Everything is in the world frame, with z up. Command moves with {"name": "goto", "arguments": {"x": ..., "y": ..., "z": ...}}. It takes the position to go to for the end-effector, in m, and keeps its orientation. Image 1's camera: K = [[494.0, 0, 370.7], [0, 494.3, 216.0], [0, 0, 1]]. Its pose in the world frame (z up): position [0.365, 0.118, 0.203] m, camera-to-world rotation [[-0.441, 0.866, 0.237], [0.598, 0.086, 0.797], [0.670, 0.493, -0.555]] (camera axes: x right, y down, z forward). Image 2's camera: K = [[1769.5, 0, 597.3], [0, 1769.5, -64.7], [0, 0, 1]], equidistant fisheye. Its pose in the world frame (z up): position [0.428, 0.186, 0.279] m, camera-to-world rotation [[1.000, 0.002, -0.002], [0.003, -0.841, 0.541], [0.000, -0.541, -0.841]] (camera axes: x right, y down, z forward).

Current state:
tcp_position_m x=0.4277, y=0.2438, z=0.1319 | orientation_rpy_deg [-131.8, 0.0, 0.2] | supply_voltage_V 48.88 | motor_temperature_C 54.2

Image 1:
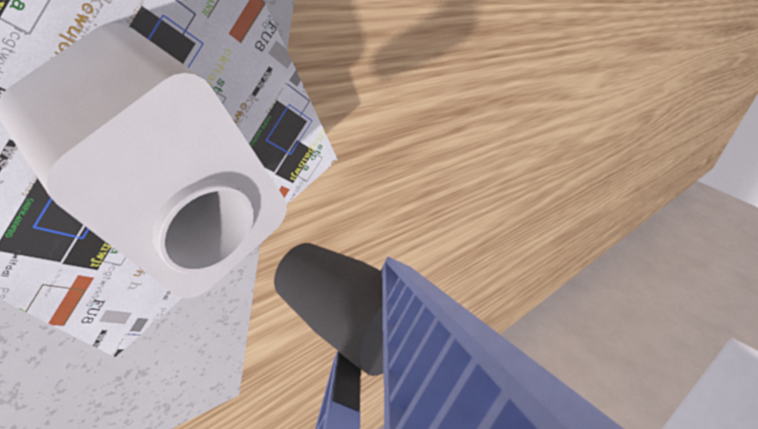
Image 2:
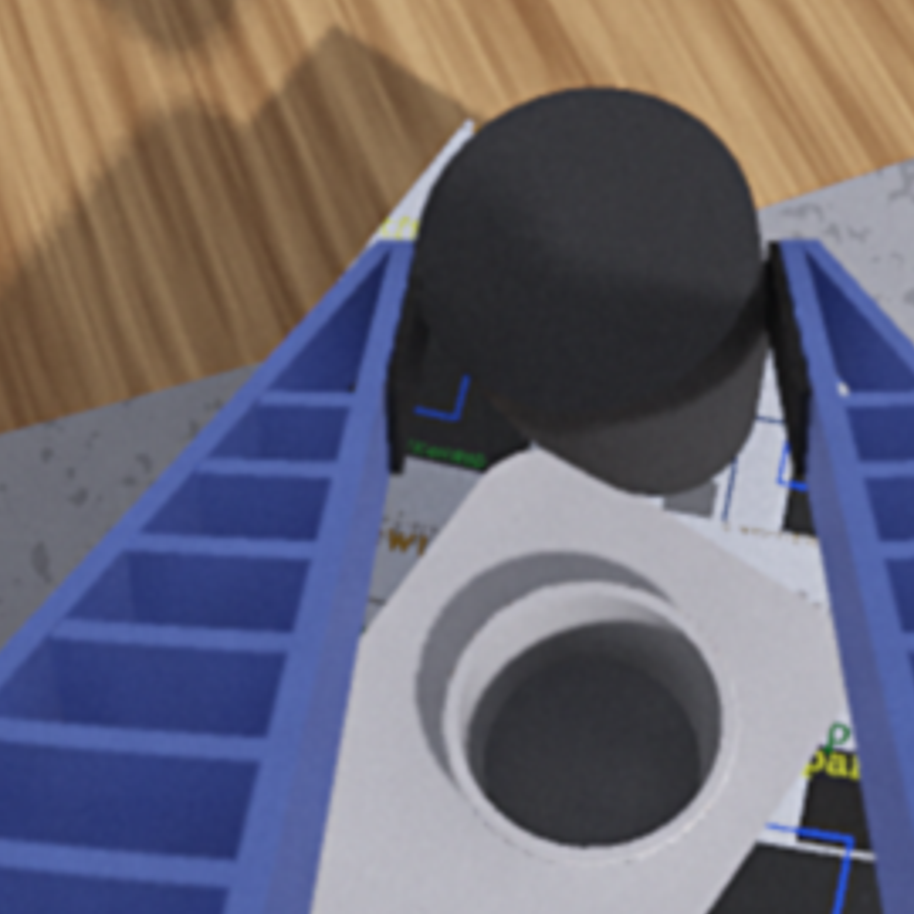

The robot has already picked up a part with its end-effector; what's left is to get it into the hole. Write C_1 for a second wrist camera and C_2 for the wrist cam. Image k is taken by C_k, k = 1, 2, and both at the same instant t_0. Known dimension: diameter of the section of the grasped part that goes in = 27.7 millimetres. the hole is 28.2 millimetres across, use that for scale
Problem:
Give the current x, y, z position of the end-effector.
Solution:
x=0.4277, y=0.2438, z=0.1319
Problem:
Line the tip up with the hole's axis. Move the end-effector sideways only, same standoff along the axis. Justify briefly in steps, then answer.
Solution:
Now at x=0.4277, y=0.2438, z=0.1319
Move by x=-0.0070, y=-0.0330, z=0.0000
x: 0.4277 - 0.0070 = 0.4207
y: 0.2438 - 0.0330 = 0.2108
z: 0.1319 + 0.0000 = 0.1319
Final answer: {"name": "goto", "arguments": {"x": 0.4207, "y": 0.2108, "z": 0.1319}}
